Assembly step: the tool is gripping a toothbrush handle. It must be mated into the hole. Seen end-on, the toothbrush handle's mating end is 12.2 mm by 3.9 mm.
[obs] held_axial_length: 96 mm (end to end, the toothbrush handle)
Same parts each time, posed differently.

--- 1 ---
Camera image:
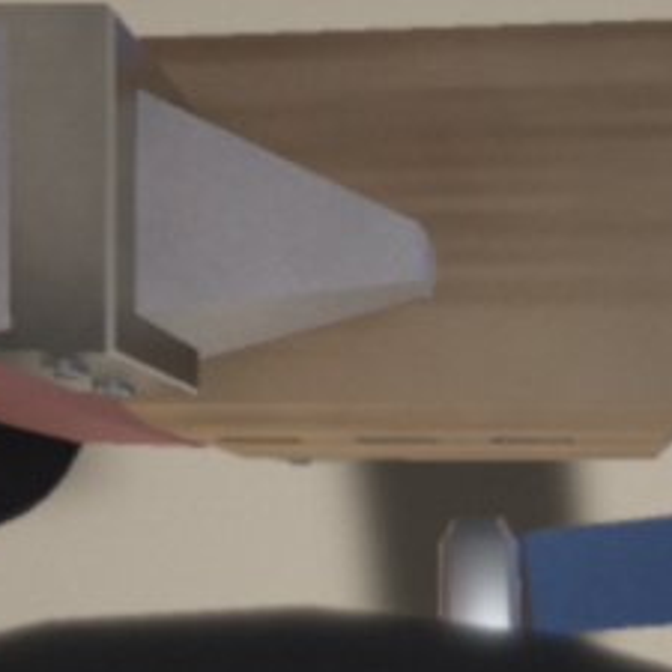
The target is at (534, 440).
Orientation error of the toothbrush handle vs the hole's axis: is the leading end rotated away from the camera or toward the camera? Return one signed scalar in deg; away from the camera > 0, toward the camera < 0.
3
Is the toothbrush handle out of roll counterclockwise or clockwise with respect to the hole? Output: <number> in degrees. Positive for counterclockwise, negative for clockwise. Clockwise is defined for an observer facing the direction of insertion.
-4
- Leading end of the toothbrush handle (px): (477, 517)

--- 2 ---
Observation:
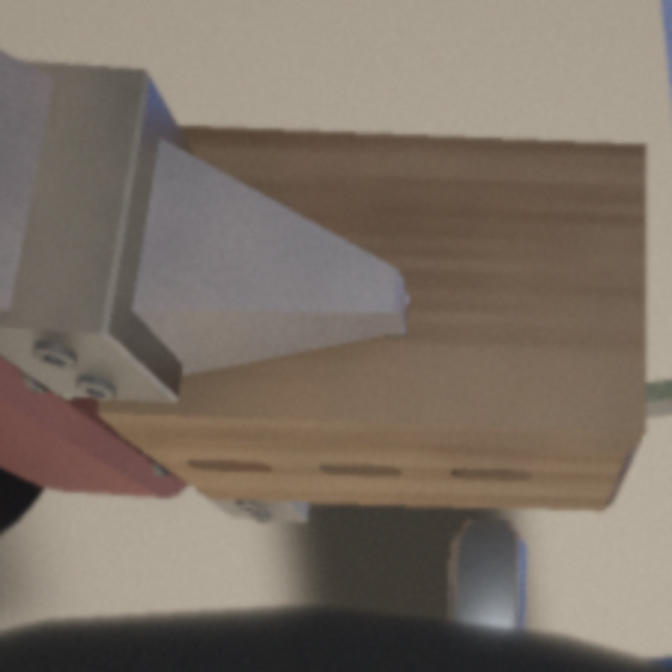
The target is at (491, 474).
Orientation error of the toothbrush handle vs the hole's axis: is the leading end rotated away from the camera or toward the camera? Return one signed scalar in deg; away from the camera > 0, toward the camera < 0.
0
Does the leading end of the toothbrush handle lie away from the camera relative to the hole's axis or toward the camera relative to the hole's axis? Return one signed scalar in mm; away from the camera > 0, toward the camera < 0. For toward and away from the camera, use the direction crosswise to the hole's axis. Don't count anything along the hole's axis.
0.0
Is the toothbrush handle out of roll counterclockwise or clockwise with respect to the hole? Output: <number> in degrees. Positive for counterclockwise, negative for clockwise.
0
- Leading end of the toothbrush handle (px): (489, 521)

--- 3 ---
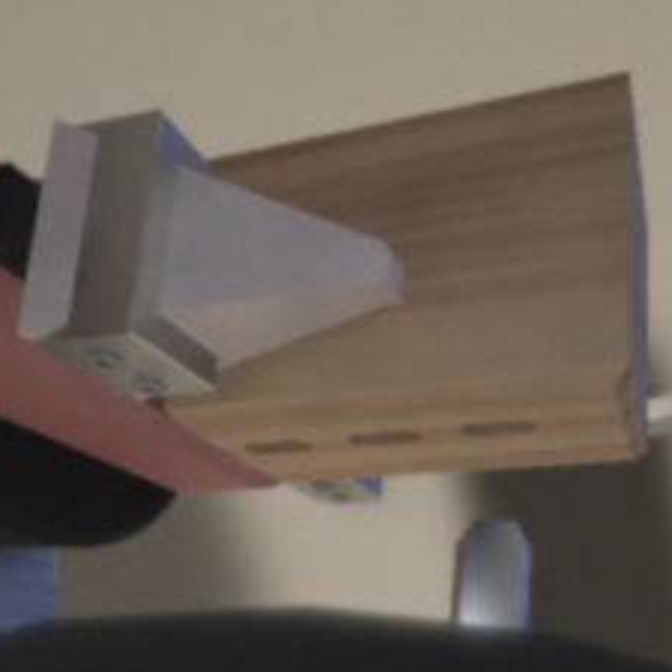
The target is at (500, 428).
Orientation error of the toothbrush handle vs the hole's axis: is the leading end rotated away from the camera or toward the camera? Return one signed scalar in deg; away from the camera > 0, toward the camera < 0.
1
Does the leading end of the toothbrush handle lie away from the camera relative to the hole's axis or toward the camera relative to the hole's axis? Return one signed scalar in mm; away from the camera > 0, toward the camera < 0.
-1.7
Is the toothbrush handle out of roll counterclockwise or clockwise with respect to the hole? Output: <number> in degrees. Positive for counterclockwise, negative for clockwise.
-15
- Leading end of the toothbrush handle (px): (494, 522)
